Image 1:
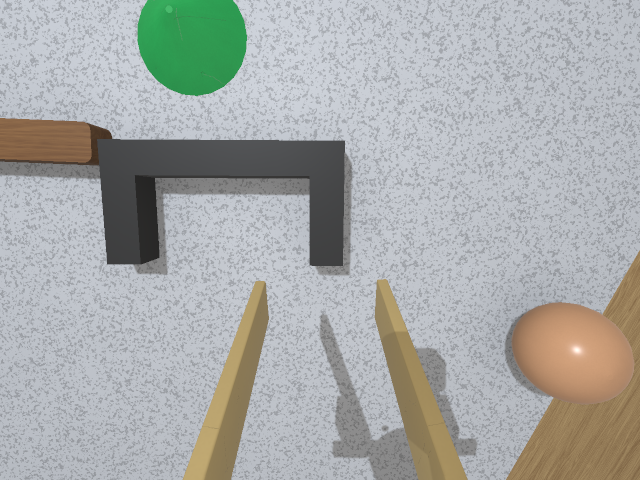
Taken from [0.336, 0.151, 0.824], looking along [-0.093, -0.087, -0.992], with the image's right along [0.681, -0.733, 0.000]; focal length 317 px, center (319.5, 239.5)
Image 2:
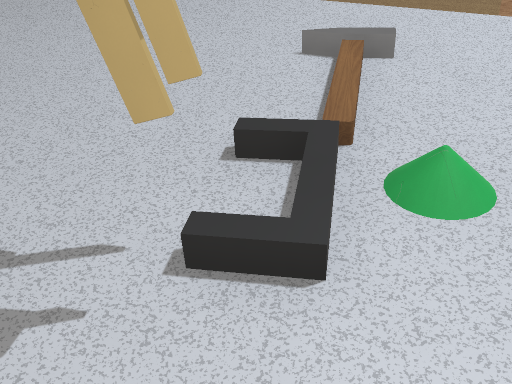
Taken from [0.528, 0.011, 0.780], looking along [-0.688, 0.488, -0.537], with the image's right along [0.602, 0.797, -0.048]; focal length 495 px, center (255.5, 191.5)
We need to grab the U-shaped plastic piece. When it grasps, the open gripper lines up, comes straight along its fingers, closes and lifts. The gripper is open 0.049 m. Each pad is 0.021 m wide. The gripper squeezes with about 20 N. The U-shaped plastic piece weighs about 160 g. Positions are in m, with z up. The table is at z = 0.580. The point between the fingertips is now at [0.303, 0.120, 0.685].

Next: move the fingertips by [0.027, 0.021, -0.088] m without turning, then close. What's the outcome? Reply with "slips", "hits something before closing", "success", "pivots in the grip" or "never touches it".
success
